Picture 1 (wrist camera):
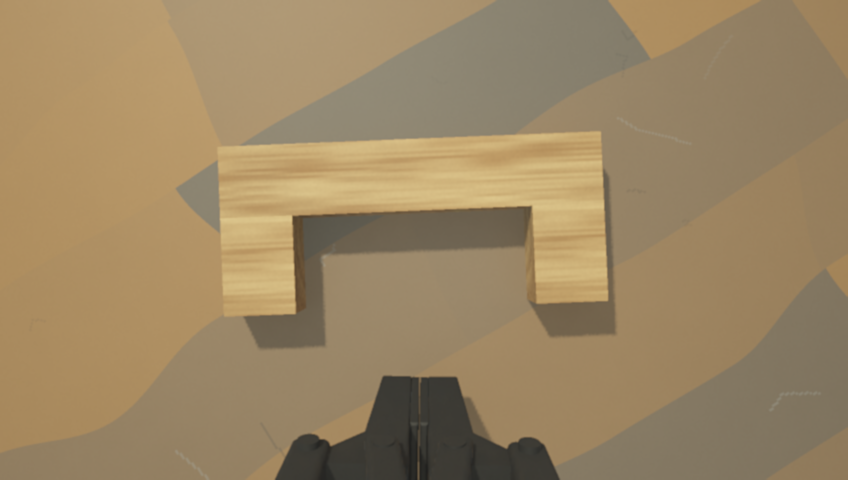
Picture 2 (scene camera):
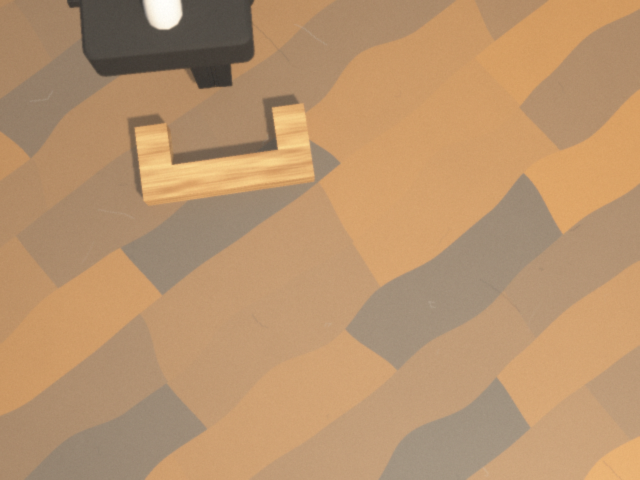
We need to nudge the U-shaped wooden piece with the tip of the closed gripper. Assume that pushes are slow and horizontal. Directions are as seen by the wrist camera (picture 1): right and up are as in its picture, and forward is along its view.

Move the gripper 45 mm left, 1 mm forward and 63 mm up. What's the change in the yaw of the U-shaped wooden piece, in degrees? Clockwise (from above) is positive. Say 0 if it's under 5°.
30
